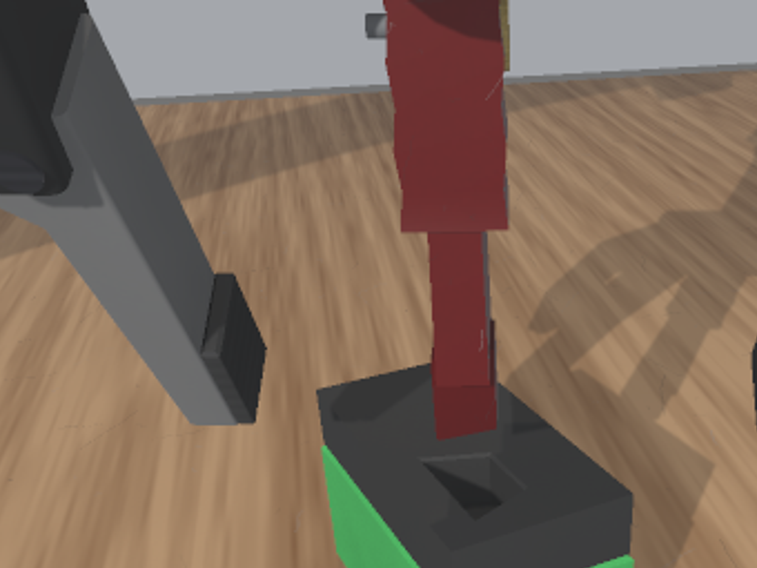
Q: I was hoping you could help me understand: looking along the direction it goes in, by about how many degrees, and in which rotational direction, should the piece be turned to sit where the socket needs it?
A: 28.1° counterclockwise

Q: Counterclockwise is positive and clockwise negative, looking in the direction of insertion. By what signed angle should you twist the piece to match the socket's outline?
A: +28.1°

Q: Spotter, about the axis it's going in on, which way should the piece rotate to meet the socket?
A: Counterclockwise

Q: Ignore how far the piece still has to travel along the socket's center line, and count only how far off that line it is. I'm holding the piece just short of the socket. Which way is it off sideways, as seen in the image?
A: Left.

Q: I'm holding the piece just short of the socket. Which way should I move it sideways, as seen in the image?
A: Right.

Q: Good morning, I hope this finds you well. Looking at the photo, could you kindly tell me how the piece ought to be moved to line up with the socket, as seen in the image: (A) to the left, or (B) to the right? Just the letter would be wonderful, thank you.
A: B

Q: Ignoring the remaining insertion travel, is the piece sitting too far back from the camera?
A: No.

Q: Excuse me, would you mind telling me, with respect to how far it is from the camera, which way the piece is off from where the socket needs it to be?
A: Too near the camera

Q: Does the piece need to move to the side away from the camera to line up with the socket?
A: Yes
